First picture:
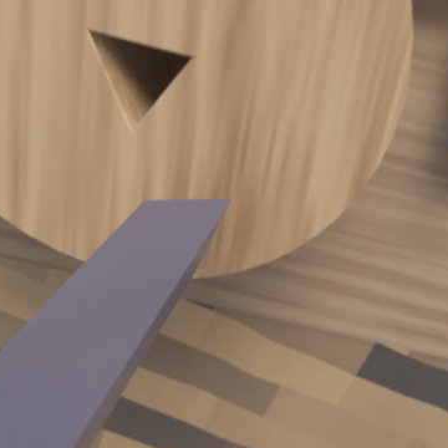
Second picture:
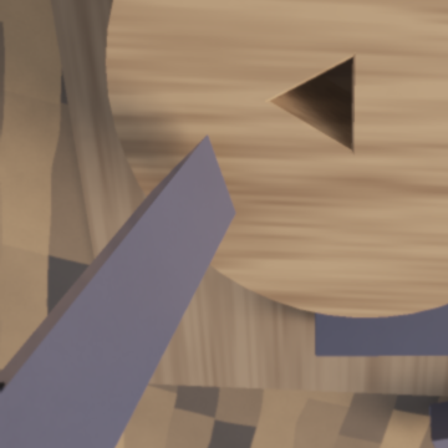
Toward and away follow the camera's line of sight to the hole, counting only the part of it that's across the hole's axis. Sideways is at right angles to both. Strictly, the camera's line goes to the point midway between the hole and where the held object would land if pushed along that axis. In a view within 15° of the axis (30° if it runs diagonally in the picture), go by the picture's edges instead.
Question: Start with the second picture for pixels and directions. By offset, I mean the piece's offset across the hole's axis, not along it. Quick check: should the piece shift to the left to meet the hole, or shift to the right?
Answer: It should shift to the right.
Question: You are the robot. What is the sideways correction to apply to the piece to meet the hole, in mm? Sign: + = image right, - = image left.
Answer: +19 mm
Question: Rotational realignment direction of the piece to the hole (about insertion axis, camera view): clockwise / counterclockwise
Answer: clockwise
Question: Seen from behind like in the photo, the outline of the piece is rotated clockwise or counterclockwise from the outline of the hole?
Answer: counterclockwise
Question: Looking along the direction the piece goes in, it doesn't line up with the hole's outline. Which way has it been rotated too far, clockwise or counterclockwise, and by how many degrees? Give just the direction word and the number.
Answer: counterclockwise 15
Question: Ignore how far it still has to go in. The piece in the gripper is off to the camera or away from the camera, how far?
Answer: Away from the camera, 31 mm.
